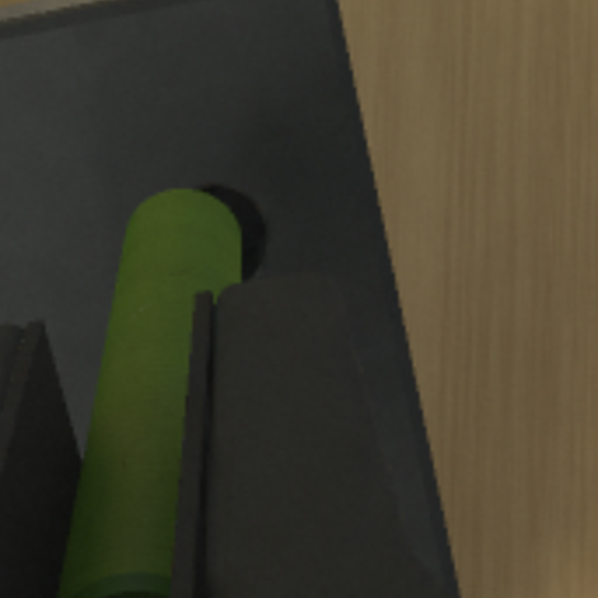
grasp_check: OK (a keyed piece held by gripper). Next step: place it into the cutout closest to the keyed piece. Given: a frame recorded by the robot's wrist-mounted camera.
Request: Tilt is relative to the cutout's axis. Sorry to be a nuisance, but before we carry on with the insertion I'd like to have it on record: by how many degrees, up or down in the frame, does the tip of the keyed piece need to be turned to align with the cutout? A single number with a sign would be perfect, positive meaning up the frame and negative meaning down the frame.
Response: -18°
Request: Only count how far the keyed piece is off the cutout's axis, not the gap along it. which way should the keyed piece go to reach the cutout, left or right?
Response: right
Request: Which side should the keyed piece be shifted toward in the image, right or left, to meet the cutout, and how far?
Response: Right, 1 mm
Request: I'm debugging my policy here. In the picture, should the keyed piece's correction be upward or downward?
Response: Downward
